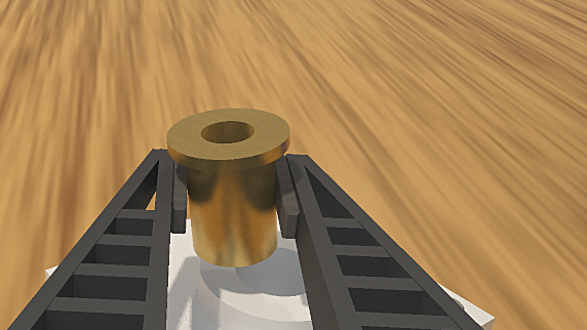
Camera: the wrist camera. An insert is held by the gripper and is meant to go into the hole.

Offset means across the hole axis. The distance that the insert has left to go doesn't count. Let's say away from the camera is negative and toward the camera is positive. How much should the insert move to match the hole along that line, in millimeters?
-1.9 mm
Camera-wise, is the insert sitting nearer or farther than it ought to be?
nearer
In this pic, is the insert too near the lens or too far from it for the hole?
Too near
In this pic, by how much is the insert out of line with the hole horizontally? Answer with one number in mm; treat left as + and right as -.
+7.6 mm
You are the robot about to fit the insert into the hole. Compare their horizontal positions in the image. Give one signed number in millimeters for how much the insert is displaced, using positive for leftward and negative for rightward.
+7.6 mm
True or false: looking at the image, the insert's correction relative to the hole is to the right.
True
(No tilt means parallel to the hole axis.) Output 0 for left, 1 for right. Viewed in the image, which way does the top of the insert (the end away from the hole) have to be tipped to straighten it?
1
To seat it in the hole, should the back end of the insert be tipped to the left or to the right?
right
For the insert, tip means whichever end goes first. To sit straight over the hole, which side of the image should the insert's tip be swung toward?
Left
